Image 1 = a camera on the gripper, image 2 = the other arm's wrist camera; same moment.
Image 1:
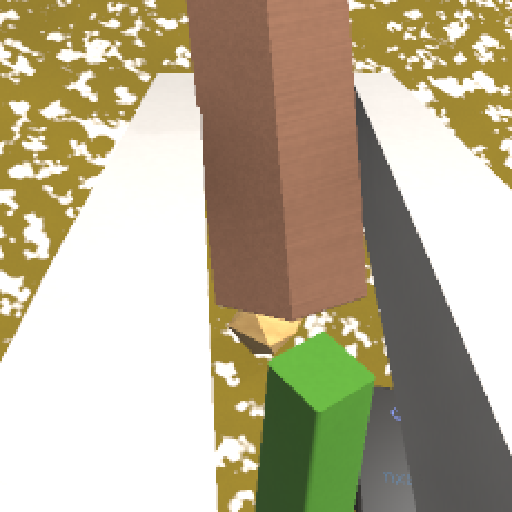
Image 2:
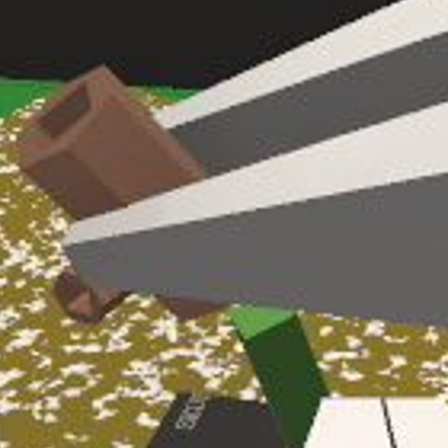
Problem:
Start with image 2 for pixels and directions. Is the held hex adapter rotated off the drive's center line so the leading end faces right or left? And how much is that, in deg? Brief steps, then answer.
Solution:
Leading end at (219,274)
30 mm back along its center line: (91,145)
If it were straight, that would be at (149,114)
The difference has a component of 65.5 px left
At about 6.97 px/mm, that's 65.5 / 6.97 = 9.4 mm
Its tail end leans asin(9.4 / 30) = 18° that way, so its leading end points right
So: Right, 18 degrees

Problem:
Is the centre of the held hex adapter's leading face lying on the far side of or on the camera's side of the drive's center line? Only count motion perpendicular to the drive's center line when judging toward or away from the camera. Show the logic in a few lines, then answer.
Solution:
Image 2: leading end at (219,274), drive at (261,311)
Image 1: leading end at (289,283), drive at (321,370)
Let g be the gap along the axis, d the offset away from image 2's camera, and s the offset to the right in image 2
s ≈ -3.8 mm
In image 2 it looks 7.9 mm out along the axis: 0.81 g + 0.59 d + 0.01 s = 7.9
In image 1 it looks -4.8 mm across the axis (right is positive): 0.76 d + 0.65 s = -4.8
Solving: g = 12.0 mm, d = -3.1 mm
So: Camera's side

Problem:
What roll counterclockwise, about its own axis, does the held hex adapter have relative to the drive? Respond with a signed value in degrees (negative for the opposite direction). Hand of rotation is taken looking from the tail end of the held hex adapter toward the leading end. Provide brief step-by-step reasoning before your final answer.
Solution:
Across its leading end, its midline runs from (177,307) to (262,241)
Matched to the drive, that would run from (179,311) to (260,237)
So it's rolled about 9° clockwise
So: -9

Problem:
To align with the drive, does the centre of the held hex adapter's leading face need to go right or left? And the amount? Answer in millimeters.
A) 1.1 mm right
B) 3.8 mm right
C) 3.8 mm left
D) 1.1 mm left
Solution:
B
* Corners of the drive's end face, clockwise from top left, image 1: (265,362), (323,330), (377,377), (318,413)
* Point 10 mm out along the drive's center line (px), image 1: (329,307)
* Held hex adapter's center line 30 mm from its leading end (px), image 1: (269,32)
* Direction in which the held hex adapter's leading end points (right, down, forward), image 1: [0.09, 0.97, 0.21]
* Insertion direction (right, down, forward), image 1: [-0.03, 0.87, 0.49]
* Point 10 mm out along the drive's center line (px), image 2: (241,264)
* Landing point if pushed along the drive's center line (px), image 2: (244,331)
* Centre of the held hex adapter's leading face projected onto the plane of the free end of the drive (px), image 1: (282,358)

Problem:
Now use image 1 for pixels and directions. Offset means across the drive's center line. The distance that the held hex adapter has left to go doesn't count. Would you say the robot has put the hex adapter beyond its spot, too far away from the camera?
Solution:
Yes
